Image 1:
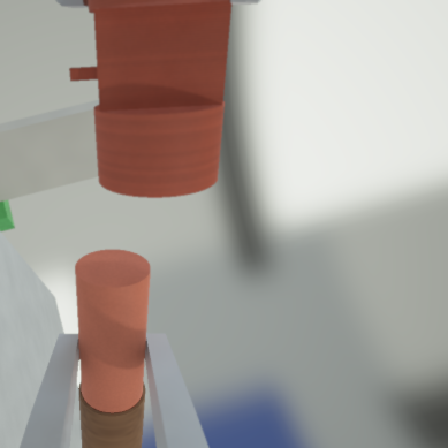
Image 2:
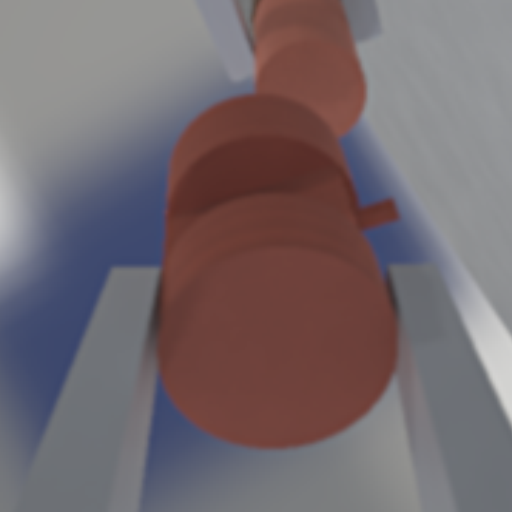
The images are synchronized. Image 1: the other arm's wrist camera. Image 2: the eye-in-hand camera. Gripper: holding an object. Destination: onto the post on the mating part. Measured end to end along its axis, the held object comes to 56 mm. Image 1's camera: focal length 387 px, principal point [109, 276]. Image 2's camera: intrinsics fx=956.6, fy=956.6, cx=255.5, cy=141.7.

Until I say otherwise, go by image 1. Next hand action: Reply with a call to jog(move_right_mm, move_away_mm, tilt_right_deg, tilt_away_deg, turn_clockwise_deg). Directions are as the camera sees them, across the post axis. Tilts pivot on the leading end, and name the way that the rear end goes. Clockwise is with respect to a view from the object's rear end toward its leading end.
jog(-12.4, -3.1, 3, -1, 0)
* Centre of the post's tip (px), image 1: [112, 266]
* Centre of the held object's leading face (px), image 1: [157, 178]
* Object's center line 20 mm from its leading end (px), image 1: [157, 102]
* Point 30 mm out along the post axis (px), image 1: [113, 173]
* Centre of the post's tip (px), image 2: [310, 94]
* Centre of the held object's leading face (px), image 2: [257, 176]
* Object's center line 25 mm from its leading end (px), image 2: [265, 241]
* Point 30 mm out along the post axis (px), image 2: [318, 151]
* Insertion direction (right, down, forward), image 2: [0.00, -0.40, 0.92]
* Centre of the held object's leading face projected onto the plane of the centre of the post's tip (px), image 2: [257, 120]
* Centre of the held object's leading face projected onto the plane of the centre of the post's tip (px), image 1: [151, 263]
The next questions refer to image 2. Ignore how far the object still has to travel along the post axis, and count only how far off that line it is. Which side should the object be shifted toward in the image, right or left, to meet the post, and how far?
Right, 11.6 mm
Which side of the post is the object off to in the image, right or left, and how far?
Left, 11.6 mm
